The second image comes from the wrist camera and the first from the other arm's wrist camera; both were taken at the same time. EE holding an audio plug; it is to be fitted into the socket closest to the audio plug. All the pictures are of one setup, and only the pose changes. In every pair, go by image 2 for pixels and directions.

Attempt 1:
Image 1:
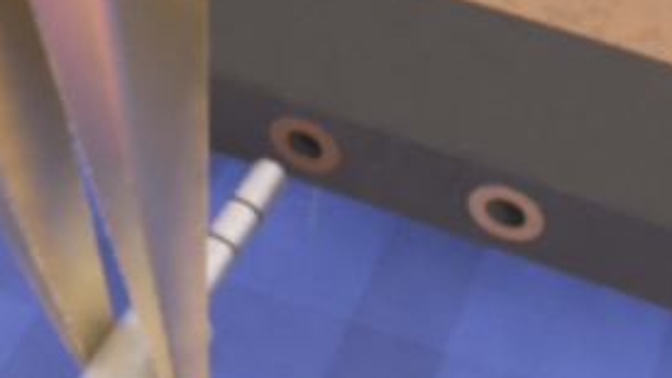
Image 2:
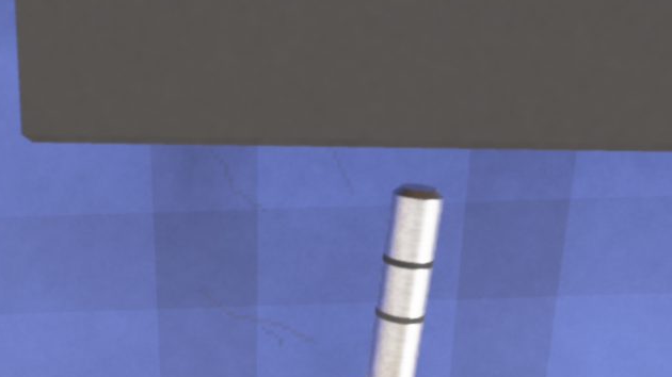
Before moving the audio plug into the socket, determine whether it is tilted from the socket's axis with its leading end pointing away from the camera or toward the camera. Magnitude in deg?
Away, 1°

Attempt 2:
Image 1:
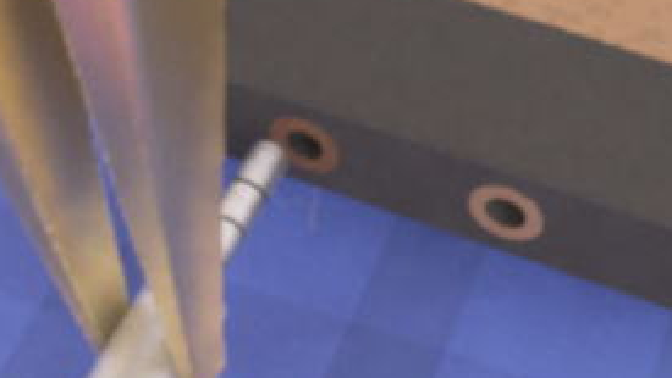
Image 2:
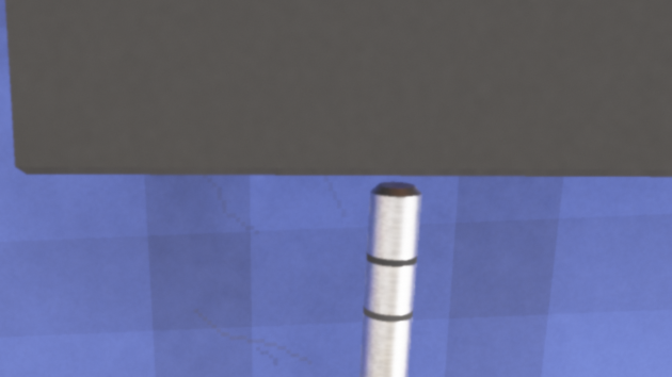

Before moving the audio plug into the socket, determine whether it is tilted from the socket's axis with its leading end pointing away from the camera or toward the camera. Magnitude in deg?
0°

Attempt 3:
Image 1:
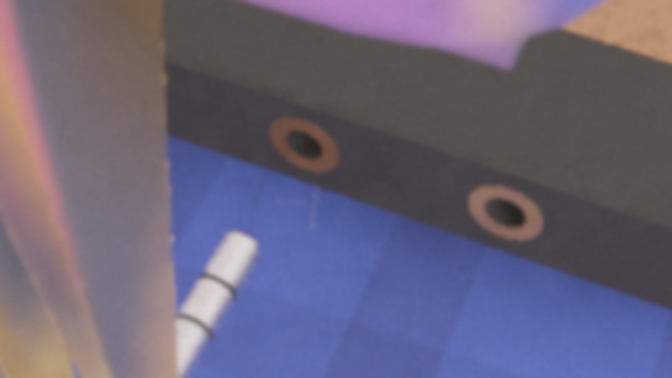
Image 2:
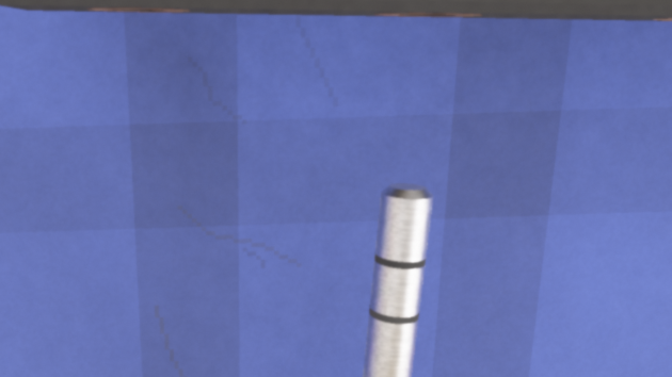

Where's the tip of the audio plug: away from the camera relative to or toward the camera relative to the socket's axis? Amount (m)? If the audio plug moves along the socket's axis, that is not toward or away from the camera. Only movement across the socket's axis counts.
0.0000 m

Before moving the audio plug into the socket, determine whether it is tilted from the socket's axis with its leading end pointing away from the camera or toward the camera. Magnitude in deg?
0°
